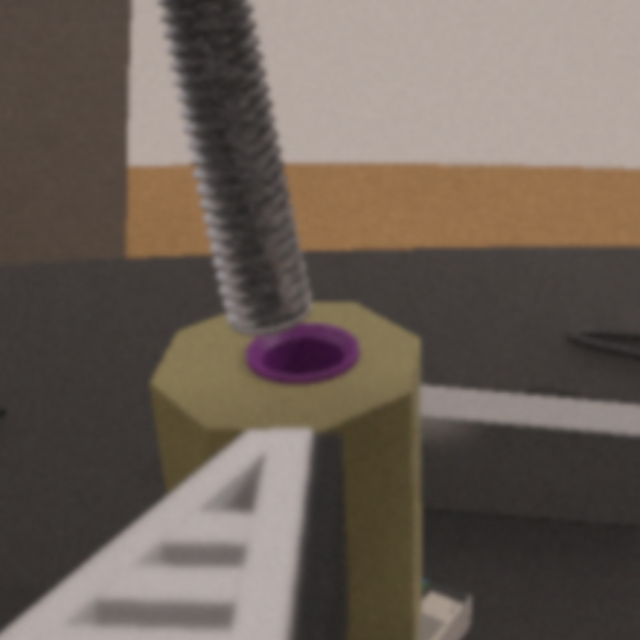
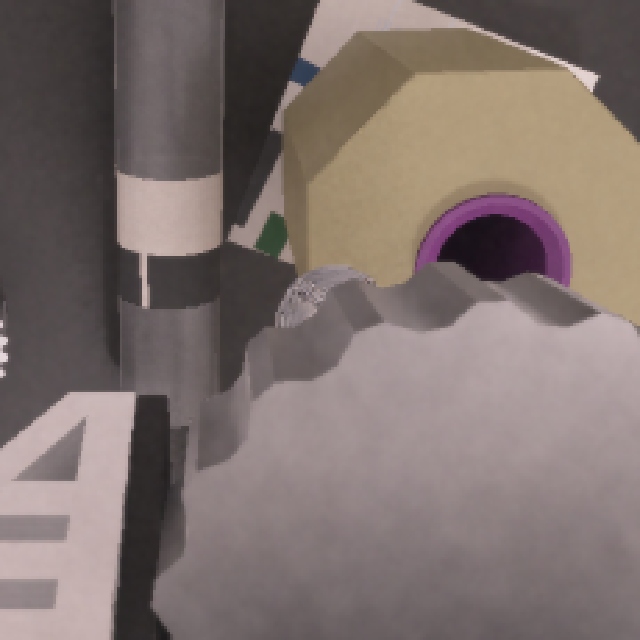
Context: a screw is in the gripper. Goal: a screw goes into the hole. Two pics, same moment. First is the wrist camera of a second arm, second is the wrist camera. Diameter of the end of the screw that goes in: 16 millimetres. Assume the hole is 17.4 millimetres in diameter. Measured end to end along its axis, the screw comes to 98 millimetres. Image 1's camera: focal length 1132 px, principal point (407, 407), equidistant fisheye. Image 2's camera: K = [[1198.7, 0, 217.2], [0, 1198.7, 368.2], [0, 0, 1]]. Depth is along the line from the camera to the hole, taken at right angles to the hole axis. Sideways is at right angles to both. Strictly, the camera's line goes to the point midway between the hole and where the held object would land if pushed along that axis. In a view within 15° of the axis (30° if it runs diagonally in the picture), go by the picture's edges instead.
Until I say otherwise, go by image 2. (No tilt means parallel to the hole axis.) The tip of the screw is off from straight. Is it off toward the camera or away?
away

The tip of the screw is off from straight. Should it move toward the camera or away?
toward

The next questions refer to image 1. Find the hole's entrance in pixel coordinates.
(302, 349)

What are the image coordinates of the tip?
(271, 317)

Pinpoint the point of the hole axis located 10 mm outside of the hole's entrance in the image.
(299, 306)

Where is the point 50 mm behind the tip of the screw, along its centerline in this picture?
(213, 48)

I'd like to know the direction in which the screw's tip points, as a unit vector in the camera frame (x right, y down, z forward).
[0.14, 0.85, 0.51]

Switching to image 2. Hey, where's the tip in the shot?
(333, 320)

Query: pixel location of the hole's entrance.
(493, 273)

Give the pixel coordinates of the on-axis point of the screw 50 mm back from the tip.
(380, 415)

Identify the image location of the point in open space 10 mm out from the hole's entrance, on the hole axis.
(508, 291)

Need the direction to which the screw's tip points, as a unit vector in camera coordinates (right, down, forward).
[0.00, -0.22, 0.98]

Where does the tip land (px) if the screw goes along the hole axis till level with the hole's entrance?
(320, 278)

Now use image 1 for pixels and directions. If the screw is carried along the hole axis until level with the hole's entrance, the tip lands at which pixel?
(279, 417)

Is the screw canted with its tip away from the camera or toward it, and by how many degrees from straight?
Tip toward the camera, 2°

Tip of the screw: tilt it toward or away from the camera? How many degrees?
Away, 2°
